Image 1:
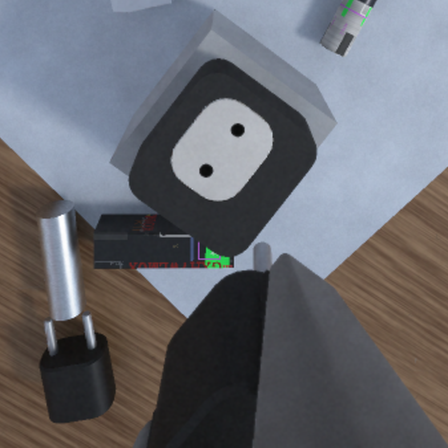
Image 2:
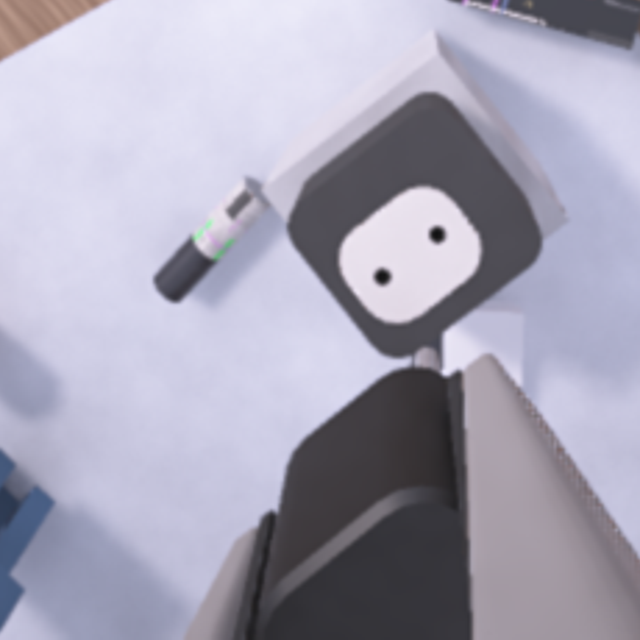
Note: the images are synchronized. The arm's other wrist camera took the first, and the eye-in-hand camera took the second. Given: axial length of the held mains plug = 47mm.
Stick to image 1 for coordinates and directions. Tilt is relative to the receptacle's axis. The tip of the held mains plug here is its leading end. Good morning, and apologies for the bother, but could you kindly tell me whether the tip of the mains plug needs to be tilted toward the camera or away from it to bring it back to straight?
Away

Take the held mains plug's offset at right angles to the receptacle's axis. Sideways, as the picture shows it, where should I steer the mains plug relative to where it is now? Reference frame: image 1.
Further left

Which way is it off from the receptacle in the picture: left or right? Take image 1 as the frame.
Right

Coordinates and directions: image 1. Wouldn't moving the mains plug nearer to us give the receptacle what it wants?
Yes

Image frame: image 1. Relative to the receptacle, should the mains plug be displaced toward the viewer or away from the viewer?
Toward the viewer

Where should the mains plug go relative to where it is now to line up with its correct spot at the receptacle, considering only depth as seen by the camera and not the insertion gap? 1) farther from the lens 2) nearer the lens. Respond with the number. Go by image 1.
2

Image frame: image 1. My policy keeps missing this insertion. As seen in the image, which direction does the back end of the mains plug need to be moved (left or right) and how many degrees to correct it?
Right, 2 degrees

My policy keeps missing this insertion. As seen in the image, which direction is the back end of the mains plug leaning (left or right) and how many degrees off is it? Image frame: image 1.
Left, 2 degrees

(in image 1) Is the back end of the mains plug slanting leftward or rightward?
It slants leftward.
